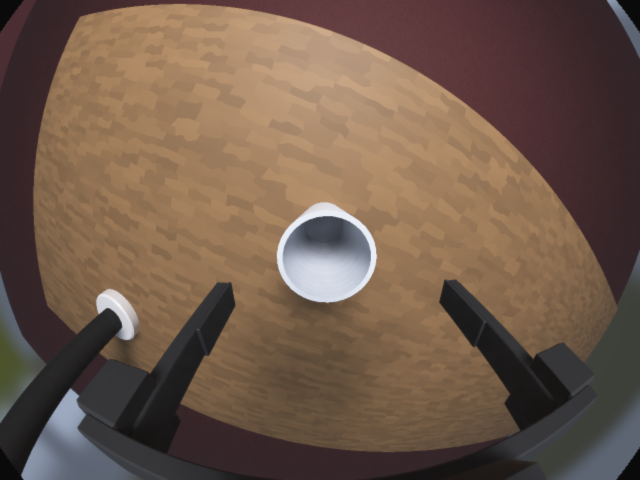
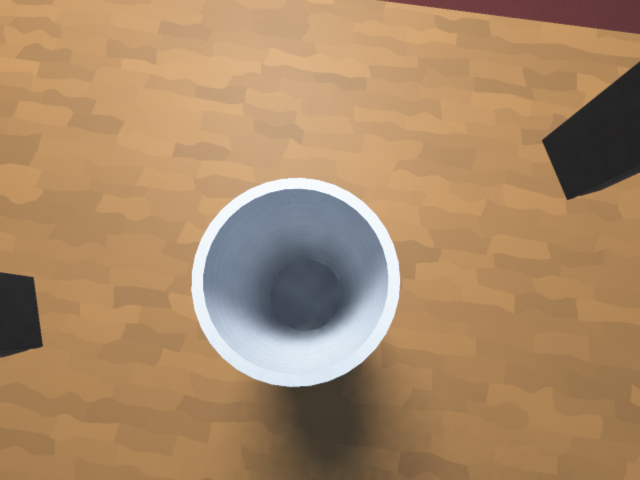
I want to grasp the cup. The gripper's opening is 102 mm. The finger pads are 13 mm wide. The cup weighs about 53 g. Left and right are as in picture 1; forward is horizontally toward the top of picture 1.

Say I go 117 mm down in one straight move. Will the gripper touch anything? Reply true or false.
false
